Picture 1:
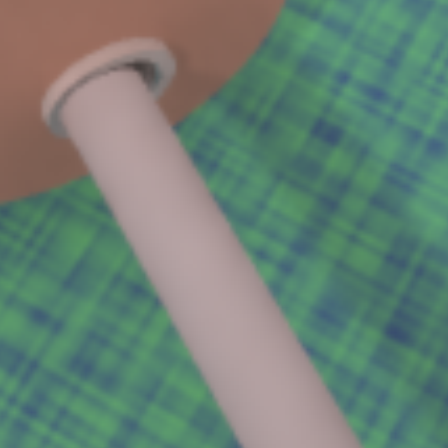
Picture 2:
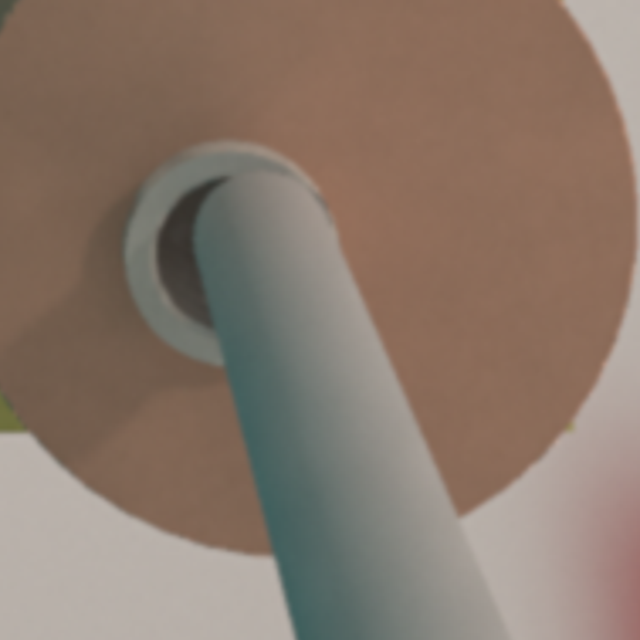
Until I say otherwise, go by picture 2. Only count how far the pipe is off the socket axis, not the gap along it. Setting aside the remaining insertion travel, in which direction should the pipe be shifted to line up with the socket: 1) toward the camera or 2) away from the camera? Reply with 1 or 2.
2

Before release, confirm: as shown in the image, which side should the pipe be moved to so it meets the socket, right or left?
Left

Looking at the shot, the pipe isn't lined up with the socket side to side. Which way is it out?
Right
